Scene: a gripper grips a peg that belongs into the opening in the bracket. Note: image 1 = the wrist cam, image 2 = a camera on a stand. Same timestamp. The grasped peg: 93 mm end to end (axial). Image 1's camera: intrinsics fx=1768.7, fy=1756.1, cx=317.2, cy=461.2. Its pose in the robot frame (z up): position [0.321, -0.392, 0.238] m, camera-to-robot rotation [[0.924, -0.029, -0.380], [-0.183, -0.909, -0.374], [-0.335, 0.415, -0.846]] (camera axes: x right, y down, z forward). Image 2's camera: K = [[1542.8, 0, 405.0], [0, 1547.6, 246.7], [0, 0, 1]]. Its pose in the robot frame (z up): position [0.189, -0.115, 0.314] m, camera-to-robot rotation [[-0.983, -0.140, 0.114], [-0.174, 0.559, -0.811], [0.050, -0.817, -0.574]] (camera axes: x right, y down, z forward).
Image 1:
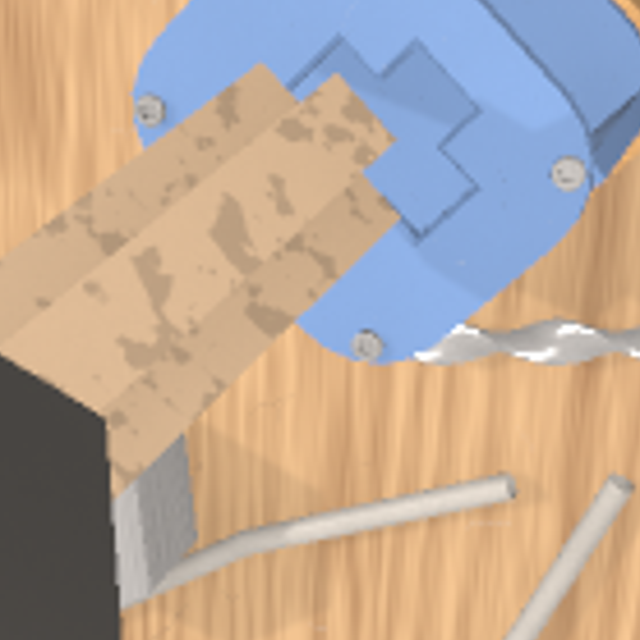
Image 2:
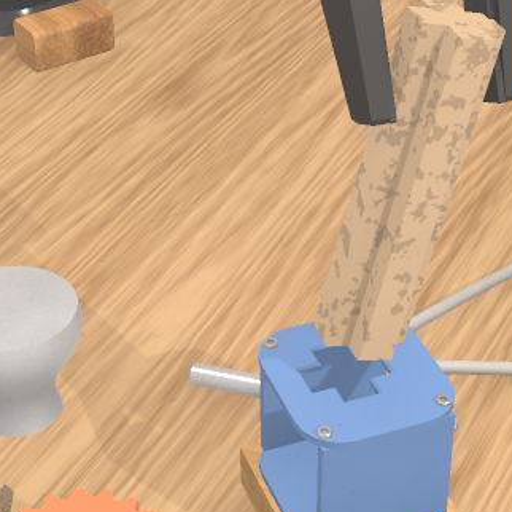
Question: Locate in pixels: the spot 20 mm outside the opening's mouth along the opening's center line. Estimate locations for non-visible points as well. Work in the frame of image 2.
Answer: (347, 312)
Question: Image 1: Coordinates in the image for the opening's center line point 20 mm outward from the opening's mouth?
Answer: (321, 189)
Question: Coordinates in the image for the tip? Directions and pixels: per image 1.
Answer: (307, 163)
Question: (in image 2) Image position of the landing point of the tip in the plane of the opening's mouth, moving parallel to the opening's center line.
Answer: (356, 375)
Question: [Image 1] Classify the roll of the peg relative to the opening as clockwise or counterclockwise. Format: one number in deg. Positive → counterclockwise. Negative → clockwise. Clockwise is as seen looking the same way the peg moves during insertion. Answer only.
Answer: -1
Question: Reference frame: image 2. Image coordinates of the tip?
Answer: (358, 334)
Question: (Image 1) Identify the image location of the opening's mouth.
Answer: (377, 142)
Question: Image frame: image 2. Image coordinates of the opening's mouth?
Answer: (345, 370)
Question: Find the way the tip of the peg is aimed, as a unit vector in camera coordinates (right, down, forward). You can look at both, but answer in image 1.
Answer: [0.48, -0.54, 0.69]
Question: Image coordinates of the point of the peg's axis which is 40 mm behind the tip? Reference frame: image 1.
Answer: (106, 336)
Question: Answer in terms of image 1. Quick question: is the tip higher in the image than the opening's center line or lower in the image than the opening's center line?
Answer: Higher
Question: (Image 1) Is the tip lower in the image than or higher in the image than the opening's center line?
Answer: Higher
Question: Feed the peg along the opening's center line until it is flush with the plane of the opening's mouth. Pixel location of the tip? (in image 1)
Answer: (347, 130)
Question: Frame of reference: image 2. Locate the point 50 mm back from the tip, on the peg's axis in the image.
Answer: (408, 172)
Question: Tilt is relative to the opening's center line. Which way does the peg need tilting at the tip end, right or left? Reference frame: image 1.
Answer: Left
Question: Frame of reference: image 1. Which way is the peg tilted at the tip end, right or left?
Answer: Right
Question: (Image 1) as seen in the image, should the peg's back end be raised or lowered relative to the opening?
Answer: it should be raised.
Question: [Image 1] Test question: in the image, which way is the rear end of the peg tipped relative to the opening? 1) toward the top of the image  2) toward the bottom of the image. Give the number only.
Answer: 2
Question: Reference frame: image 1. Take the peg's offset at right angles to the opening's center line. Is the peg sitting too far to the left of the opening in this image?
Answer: Yes
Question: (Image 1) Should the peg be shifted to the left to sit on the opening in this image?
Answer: No
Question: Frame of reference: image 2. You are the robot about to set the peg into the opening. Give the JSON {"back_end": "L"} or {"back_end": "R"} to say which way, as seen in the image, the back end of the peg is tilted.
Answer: {"back_end": "R"}
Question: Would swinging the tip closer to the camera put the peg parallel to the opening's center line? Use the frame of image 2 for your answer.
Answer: No
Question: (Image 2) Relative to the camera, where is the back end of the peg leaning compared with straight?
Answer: Away from the camera
